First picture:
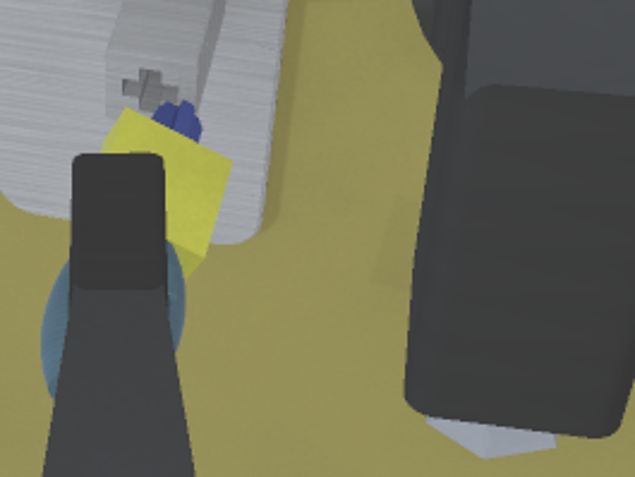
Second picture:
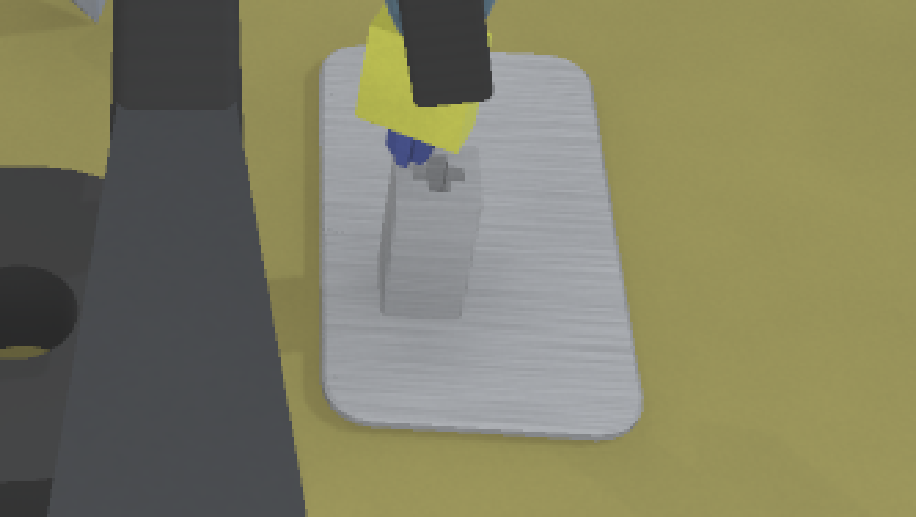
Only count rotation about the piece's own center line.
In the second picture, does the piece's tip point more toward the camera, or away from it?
Away

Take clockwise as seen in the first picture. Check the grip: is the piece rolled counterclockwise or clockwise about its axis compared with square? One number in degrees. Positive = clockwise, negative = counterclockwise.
24

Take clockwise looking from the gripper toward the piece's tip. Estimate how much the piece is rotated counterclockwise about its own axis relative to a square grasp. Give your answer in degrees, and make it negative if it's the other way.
-24

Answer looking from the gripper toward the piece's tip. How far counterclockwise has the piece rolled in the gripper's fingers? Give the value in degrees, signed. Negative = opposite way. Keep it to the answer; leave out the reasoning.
-24
